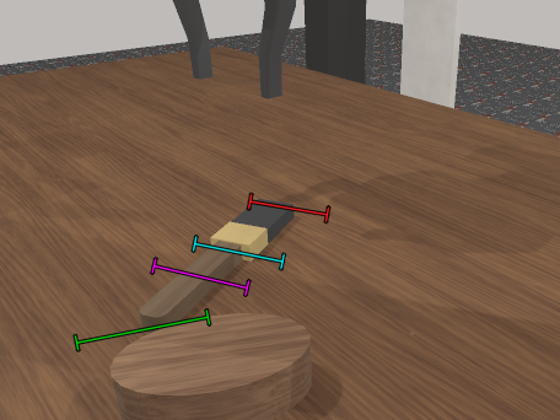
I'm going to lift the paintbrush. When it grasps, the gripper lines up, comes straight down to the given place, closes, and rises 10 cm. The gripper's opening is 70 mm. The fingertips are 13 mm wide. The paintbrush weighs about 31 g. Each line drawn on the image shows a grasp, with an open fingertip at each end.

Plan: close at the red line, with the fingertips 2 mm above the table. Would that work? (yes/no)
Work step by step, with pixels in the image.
Open fingertips: (250, 201) and (327, 214)
Way in: clear.
Between the pads: nothing. They close 4 mm to the side of it.
Answer: no
